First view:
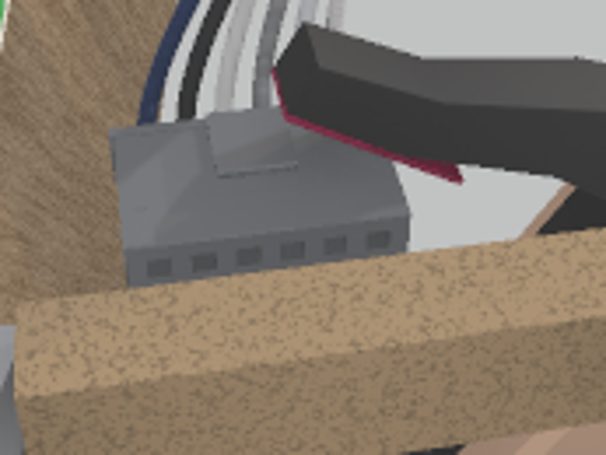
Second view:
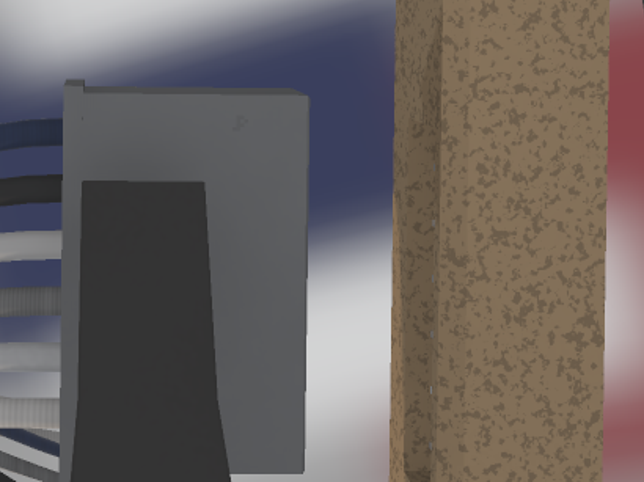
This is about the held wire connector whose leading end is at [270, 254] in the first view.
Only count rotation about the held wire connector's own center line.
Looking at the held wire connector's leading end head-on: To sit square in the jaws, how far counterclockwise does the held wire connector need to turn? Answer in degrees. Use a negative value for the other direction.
-31.3
